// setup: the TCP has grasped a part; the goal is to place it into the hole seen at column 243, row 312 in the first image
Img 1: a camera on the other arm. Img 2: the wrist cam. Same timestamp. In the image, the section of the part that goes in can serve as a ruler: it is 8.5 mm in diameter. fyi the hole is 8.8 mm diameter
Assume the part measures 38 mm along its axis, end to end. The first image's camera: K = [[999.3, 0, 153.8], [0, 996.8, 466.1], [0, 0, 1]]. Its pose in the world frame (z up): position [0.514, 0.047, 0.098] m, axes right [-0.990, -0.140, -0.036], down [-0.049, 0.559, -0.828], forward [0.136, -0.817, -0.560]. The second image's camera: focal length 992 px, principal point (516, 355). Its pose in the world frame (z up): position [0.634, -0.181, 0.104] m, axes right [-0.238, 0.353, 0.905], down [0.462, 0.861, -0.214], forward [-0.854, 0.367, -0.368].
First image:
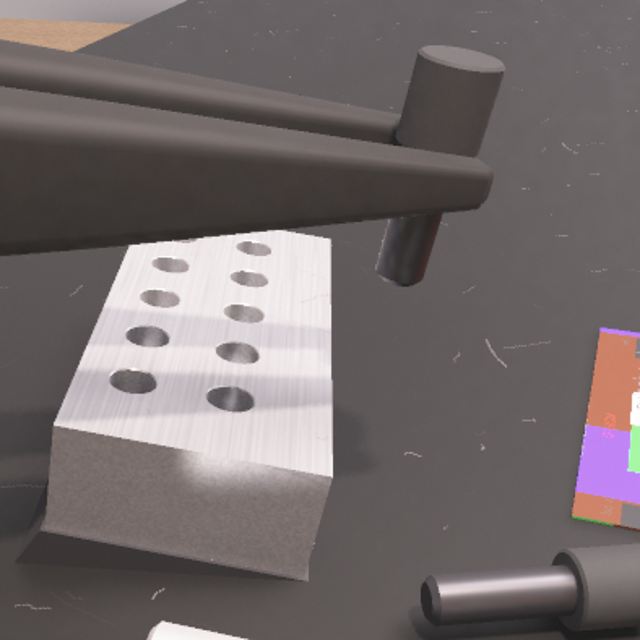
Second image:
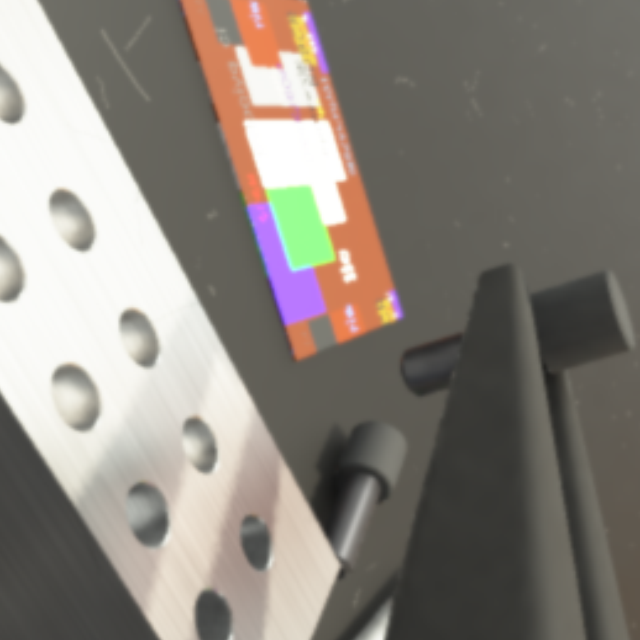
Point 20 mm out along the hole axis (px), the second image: (264, 295)
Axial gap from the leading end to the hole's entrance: 24.8 mm
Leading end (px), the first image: (397, 278)
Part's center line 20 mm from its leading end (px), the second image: (518, 340)
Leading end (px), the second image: (408, 374)
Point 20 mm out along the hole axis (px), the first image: (261, 224)
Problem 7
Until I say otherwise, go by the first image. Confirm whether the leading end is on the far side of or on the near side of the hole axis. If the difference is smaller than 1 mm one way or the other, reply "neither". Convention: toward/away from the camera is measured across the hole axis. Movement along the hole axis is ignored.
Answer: Near side
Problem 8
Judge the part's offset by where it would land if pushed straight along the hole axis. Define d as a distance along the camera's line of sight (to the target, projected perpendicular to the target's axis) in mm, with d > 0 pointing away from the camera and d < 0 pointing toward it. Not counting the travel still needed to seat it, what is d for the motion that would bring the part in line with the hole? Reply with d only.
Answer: 24.9
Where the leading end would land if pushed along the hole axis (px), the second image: (279, 414)
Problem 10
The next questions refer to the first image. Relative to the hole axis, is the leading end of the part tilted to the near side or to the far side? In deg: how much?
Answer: 0.2° to the far side
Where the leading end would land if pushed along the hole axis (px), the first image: (363, 397)
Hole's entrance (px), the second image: (140, 337)
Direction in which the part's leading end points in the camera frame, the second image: [-0.93, 0.28, 0.22]
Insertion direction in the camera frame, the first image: [-0.13, 0.81, 0.57]
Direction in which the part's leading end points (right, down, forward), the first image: [-0.13, 0.81, 0.58]
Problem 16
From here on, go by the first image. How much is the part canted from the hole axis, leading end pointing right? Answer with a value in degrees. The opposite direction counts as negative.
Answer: -0.1
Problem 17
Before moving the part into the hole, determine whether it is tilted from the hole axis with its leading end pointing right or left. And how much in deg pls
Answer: 0.1° left
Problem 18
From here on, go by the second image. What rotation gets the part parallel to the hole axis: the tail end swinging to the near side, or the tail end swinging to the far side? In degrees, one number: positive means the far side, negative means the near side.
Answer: -0.1
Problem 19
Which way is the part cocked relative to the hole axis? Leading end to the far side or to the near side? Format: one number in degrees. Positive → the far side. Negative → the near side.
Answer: -0.1
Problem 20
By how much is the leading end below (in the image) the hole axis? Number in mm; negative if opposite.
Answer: 18.1
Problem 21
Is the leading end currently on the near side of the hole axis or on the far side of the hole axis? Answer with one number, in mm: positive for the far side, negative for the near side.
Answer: 32.2
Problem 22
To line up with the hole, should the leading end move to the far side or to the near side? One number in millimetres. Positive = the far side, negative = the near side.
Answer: -32.2
